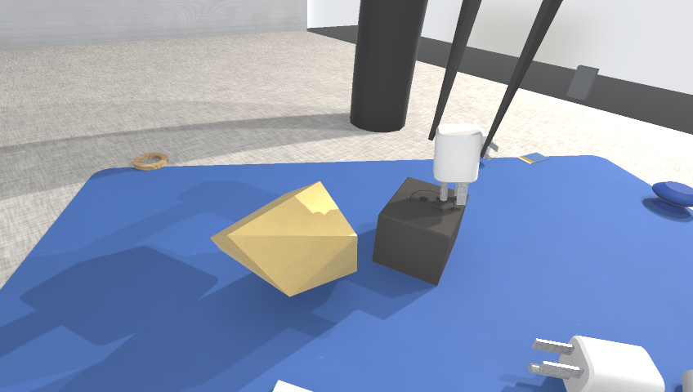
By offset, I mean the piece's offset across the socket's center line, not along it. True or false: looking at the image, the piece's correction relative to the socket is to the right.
False
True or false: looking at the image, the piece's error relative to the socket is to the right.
True
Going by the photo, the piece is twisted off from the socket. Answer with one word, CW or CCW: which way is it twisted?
CCW
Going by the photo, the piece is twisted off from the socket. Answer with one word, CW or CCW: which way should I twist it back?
CW
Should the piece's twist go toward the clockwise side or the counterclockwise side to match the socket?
clockwise
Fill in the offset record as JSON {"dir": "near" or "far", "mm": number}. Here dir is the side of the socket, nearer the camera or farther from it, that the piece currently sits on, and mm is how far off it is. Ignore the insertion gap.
{"dir": "far", "mm": 6}
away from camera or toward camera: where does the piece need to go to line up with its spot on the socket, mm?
toward camera, 6 mm
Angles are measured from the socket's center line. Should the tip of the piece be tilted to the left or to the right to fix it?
The tip should be tilted to the left.
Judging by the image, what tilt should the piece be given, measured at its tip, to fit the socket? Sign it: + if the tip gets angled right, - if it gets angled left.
-8°
